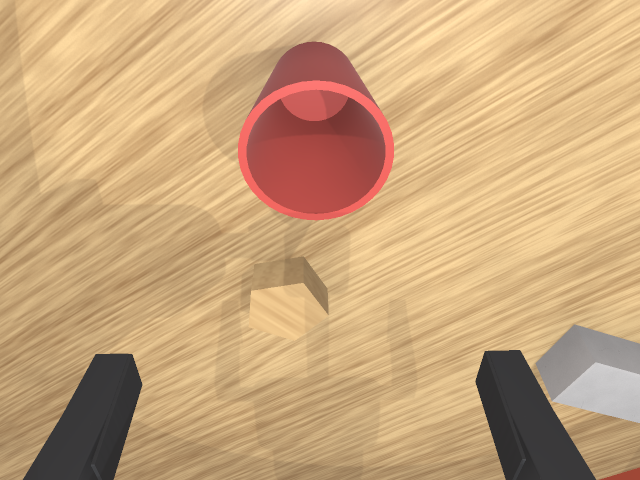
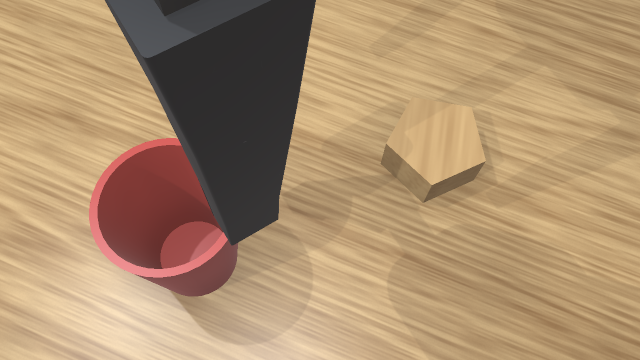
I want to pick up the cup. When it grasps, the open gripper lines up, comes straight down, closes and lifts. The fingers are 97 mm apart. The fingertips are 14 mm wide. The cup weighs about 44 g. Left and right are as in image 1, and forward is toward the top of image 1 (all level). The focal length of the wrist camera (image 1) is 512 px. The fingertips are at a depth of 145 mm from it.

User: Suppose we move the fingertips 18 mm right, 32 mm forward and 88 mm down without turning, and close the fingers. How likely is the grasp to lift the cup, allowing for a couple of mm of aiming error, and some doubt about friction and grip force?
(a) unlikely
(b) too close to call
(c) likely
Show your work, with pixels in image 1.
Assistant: Open fingertips: (226, 126) and (480, 126)
Their height above the table: 81 mm
Way in: clear.
Between the pads: nothing. They close 3 mm short of it.
Answer: a

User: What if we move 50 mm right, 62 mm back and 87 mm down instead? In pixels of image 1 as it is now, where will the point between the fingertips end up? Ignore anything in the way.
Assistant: (411, 303)

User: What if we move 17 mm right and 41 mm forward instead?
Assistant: (381, 256)

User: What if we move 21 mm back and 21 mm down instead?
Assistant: (310, 356)

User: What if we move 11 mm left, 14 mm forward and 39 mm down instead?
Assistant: (275, 244)

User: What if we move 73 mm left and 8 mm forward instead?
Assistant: (42, 353)

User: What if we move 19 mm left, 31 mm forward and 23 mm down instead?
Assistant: (240, 233)
